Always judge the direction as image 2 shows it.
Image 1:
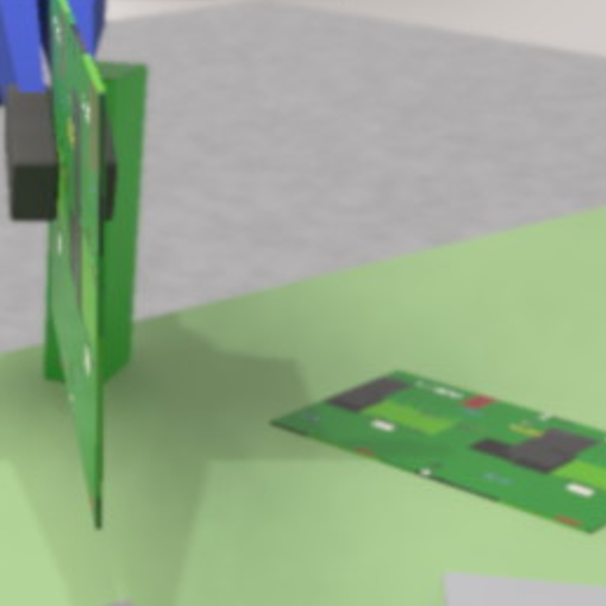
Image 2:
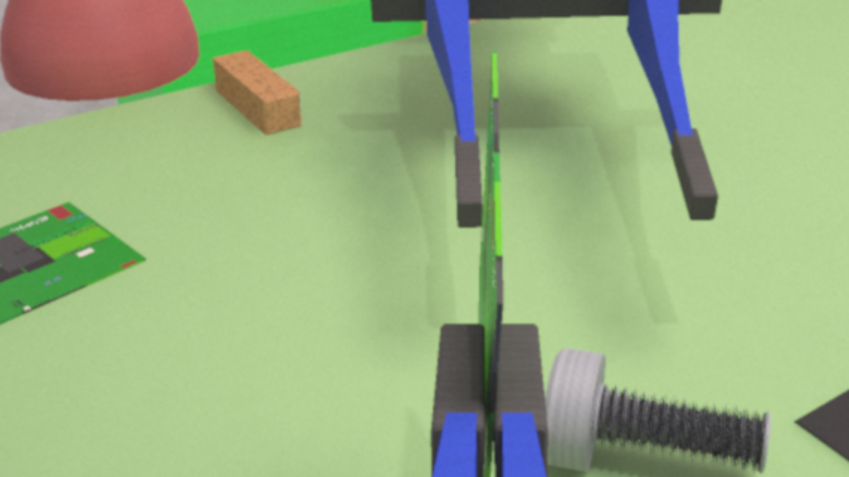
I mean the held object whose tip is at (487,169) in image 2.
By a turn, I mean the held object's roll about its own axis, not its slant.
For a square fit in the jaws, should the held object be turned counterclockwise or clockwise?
Counterclockwise

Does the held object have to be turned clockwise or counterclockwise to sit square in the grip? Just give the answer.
Counterclockwise
